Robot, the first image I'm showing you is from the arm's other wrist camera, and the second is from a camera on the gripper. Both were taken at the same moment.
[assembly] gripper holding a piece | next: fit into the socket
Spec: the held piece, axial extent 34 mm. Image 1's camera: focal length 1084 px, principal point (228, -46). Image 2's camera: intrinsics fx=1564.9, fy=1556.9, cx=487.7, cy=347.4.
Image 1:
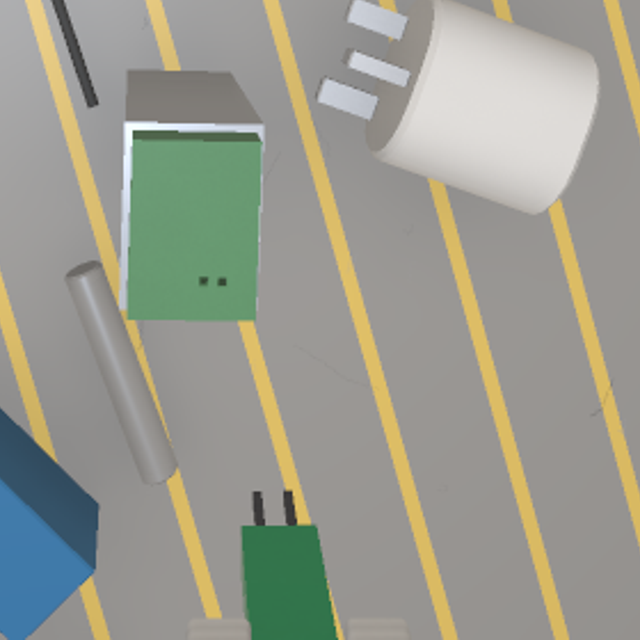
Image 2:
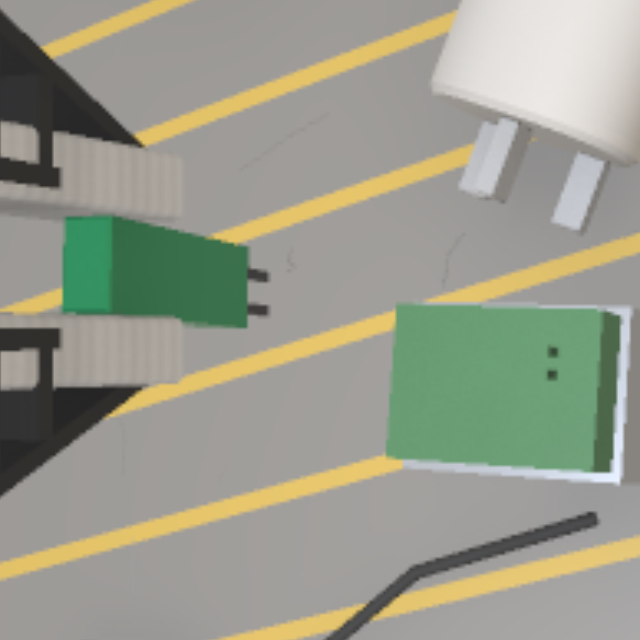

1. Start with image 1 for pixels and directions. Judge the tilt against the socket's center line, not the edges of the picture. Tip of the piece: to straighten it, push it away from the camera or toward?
Away
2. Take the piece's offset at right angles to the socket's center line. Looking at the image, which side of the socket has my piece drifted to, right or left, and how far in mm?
Right, 1 mm
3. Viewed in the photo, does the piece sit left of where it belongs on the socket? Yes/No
No
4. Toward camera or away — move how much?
2 mm away from the camera.
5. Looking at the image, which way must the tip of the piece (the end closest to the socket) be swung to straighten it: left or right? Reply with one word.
left
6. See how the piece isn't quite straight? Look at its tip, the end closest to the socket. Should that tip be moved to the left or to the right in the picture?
Left
